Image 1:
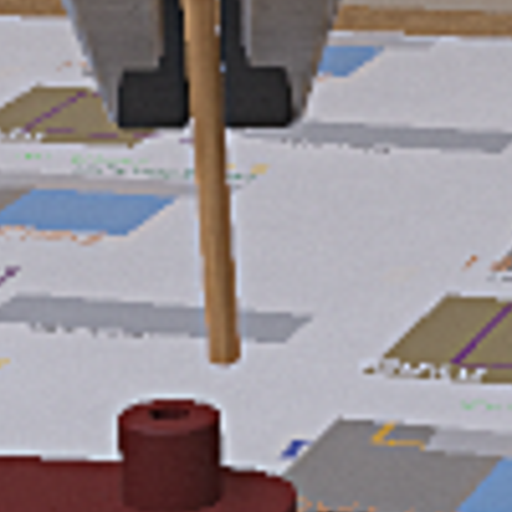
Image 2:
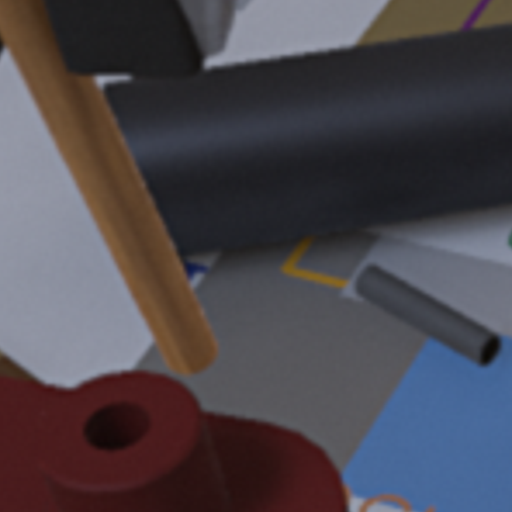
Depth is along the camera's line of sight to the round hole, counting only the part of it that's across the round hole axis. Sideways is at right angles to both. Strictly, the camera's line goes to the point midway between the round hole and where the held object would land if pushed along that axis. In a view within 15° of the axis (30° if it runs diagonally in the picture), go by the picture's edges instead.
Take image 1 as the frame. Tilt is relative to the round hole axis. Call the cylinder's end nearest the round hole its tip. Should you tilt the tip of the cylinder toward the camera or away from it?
toward
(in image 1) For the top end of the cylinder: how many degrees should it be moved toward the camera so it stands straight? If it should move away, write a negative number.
-9.8°
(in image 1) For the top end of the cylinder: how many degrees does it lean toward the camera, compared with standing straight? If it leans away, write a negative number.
+9.8°
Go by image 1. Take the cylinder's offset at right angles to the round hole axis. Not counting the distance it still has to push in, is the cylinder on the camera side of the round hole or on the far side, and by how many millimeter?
On the far side, 0.9 mm.
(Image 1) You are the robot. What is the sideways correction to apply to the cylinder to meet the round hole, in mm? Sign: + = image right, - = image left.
-7.8 mm
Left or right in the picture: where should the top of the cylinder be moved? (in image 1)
Right
